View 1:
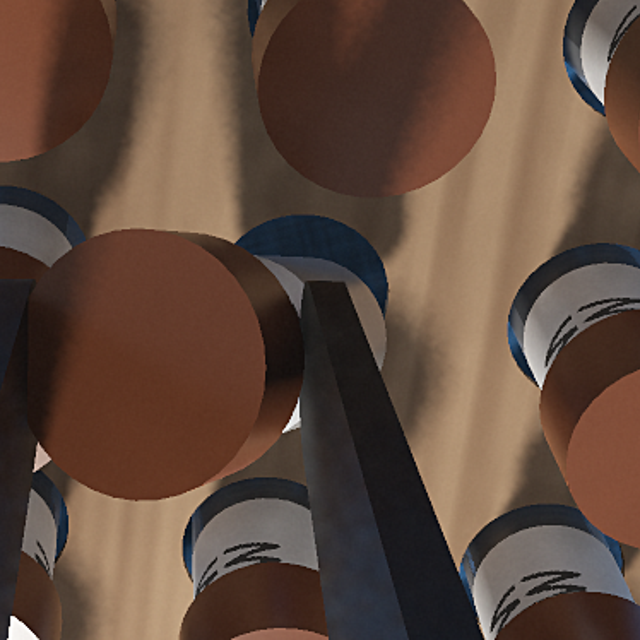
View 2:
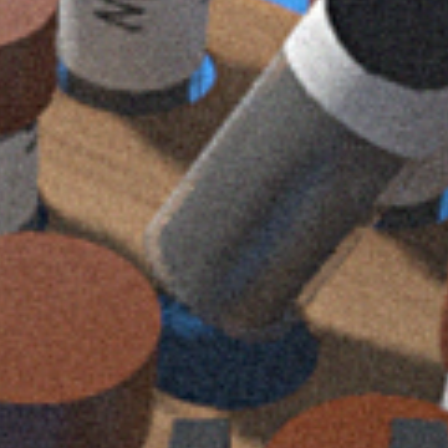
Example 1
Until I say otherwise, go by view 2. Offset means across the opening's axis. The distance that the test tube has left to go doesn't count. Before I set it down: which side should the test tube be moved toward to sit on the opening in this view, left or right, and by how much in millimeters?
Right, 2 millimeters
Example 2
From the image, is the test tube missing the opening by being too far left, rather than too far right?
Yes
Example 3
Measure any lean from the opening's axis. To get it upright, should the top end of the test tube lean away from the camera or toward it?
toward
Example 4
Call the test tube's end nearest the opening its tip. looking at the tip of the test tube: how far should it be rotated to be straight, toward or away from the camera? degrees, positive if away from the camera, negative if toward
+11°
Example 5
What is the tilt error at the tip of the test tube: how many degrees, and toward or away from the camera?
11° toward the camera
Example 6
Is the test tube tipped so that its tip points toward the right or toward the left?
Its tip points toward the left.
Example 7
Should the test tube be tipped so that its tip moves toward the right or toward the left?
Its tip should move toward the right.
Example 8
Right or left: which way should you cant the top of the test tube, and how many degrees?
Left, 29 degrees
